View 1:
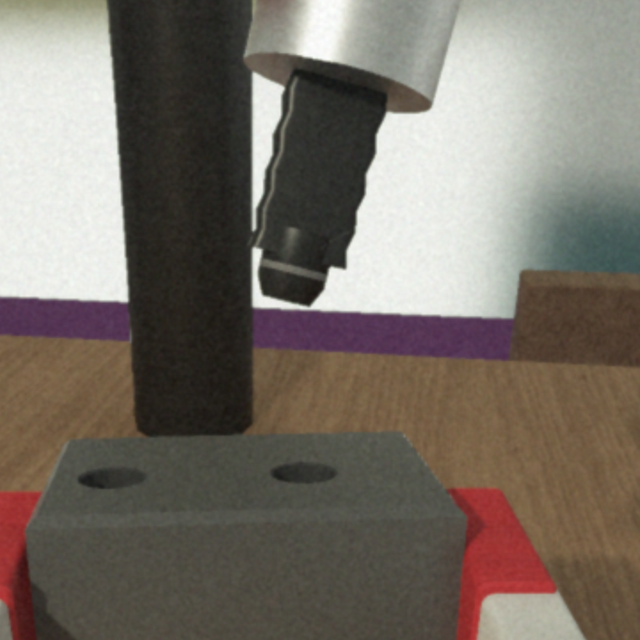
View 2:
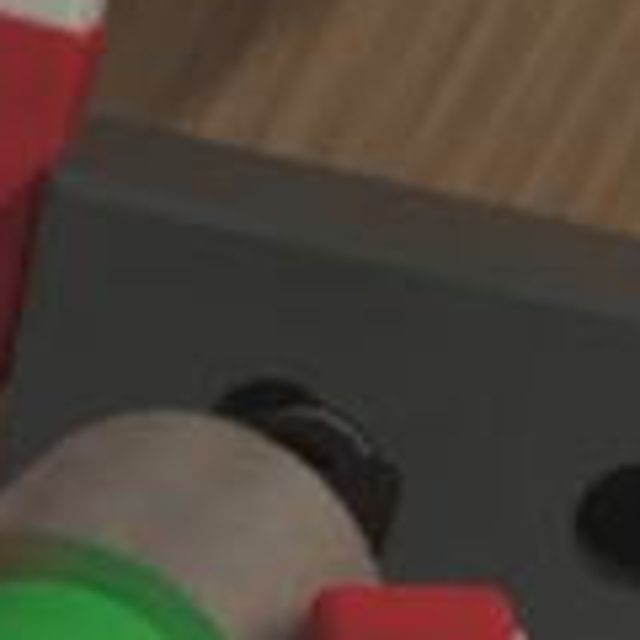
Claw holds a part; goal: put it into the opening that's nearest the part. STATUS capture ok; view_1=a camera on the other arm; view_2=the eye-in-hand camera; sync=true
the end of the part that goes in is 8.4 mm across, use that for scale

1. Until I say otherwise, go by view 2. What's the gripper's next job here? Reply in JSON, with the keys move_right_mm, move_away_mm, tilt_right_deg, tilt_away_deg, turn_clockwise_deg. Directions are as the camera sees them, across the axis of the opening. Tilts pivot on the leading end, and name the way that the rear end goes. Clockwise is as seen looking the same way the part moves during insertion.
{"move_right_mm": -3.7, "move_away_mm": 7.4, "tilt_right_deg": 15, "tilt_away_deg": -4, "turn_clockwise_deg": 0}
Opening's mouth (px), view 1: [303, 472]
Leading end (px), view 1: [285, 301]
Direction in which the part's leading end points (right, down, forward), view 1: [-0.23, 0.94, 0.26]
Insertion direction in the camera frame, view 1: [0.01, 0.93, 0.37]
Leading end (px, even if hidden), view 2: [325, 458]
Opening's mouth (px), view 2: [269, 443]
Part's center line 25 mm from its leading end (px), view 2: [183, 611]
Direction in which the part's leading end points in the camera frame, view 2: [0.38, -0.39, 0.84]
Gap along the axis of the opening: 24.3 mm
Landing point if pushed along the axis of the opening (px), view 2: [339, 349]
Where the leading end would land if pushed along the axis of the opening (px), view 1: [285, 491]
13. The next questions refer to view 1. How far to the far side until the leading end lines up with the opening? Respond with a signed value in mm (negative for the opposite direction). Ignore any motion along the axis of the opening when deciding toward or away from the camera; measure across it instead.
8.0
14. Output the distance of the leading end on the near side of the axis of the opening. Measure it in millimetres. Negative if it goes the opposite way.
8.0
